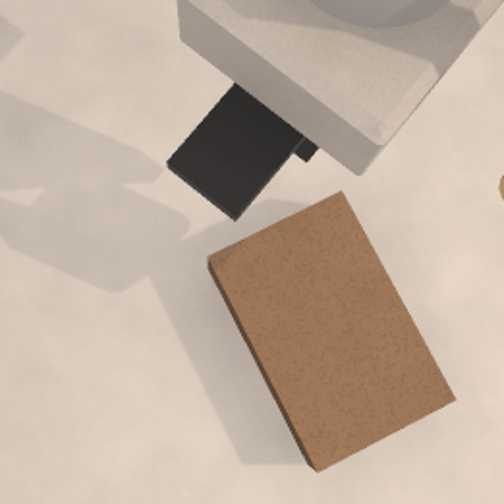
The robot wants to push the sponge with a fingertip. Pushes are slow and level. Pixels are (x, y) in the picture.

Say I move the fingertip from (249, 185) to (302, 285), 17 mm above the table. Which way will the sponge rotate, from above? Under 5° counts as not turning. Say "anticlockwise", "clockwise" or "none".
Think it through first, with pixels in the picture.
In the picture, it goes mostly down.
The center of mass is at (324, 330).
The push's line passes through the center of mass.
Pushing down, through the center of mass, slides it with almost no turn.
Answer: none
